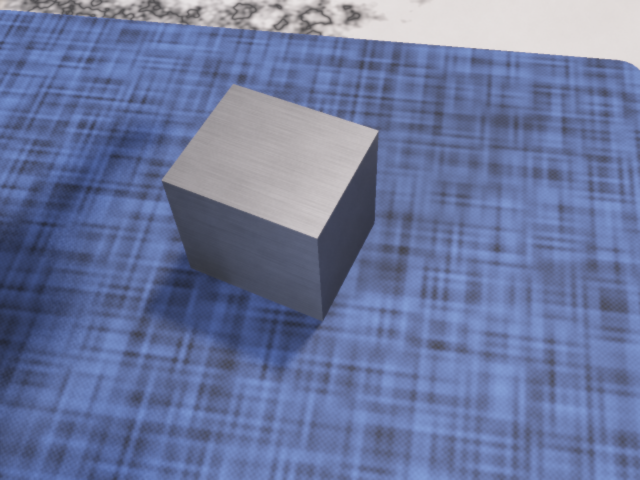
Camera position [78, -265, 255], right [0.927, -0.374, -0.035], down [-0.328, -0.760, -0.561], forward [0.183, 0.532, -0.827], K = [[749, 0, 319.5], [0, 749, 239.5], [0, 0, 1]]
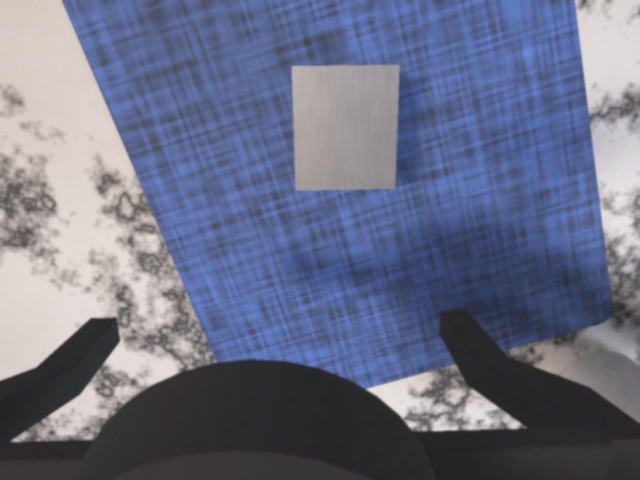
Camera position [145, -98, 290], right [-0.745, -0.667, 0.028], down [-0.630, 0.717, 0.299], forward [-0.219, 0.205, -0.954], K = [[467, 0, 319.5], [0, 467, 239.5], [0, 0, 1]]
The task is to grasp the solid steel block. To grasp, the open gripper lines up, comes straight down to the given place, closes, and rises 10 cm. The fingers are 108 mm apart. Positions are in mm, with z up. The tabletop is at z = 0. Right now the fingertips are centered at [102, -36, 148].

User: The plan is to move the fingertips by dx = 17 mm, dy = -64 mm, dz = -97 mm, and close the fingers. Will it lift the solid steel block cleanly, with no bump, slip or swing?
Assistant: Yes

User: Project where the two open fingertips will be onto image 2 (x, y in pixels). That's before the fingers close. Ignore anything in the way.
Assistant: [239, 127] and [455, 125]
